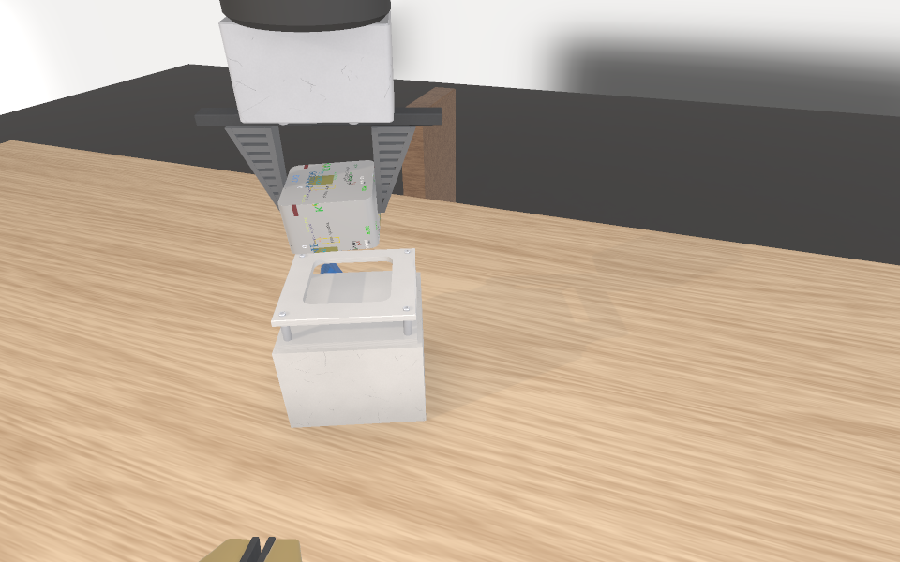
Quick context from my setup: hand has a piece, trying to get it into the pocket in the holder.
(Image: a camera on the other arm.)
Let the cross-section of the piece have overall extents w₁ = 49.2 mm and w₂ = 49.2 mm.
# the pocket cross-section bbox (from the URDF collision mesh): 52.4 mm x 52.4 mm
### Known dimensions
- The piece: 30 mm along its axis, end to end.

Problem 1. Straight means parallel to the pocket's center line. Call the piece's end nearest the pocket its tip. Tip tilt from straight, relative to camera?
3° away from the camera.
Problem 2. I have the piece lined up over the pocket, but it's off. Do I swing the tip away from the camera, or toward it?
Toward the camera.
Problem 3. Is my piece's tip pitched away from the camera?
Yes.
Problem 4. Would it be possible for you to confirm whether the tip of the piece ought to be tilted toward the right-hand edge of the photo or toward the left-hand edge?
It ought to be tilted toward the left-hand edge.
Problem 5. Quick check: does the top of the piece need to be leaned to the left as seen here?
No.
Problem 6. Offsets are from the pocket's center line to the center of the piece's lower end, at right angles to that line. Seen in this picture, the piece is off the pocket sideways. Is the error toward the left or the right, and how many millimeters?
Toward the left, 3 mm
